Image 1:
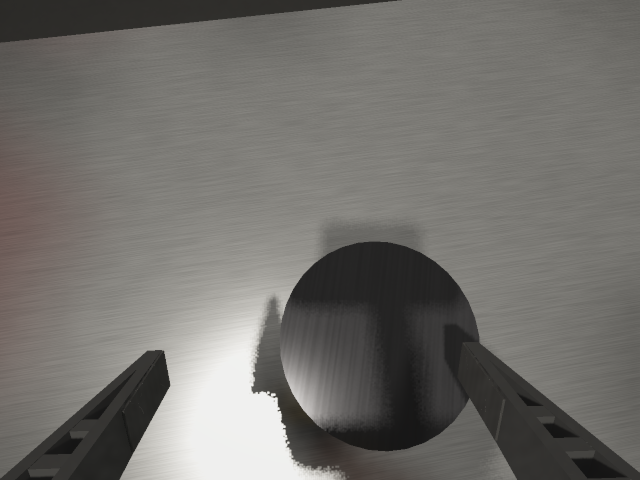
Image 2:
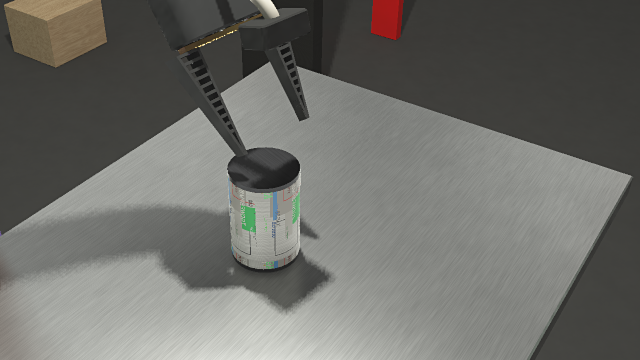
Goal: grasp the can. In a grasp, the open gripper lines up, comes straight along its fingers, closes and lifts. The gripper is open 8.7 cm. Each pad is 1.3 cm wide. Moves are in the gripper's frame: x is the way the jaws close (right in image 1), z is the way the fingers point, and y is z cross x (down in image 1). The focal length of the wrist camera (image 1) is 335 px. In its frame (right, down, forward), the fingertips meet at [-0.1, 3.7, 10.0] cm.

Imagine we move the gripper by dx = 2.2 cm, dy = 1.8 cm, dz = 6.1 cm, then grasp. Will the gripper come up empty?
No

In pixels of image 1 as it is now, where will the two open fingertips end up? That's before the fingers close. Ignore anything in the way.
[268, 312] and [446, 308]

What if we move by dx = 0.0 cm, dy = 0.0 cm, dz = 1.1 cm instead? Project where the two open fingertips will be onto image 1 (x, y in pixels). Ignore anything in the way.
[181, 345] and [445, 338]
